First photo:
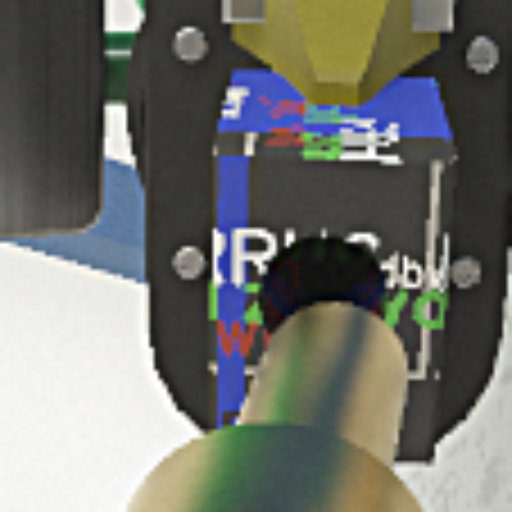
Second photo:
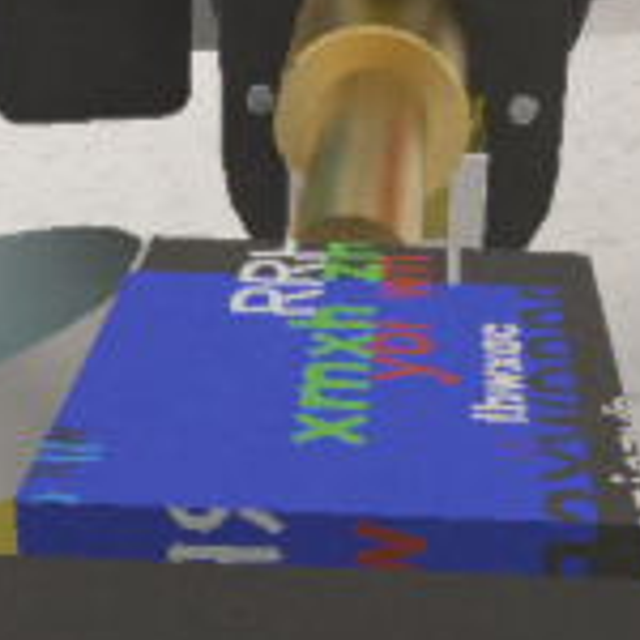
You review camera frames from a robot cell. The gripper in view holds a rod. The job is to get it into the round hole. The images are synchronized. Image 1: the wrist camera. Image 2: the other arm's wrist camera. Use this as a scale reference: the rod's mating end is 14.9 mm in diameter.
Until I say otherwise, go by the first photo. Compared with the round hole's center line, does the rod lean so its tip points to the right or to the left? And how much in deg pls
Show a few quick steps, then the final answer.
Tip at [335, 373]
30 mm back along its center line: [299, 499]
If it were straight, that would be at [335, 498]
The difference has a component of 36.5 px to the left
At about 11.71 px/mm, that's 36.5 / 11.71 = 3.1 mm
Its rear end leans asin(3.1 / 30) = 6° that way, so its tip points to the right
Final answer: right, 6°

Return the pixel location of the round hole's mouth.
[323, 299]

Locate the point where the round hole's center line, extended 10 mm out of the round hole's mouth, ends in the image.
[322, 327]

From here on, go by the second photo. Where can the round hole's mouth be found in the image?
[345, 379]

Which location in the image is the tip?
[349, 279]

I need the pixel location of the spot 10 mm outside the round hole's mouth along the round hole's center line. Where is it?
[351, 334]

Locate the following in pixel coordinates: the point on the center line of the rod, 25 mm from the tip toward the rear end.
[363, 182]

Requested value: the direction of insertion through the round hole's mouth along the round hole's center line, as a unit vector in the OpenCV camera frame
[-0.01, 0.45, -0.89]

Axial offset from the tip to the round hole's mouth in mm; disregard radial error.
27.5 mm

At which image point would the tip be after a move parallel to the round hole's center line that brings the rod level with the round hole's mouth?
[332, 391]

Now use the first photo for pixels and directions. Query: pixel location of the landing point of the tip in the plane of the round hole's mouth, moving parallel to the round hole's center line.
[334, 290]

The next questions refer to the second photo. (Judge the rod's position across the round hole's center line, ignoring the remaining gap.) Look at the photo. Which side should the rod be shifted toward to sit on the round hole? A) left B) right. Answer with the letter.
B
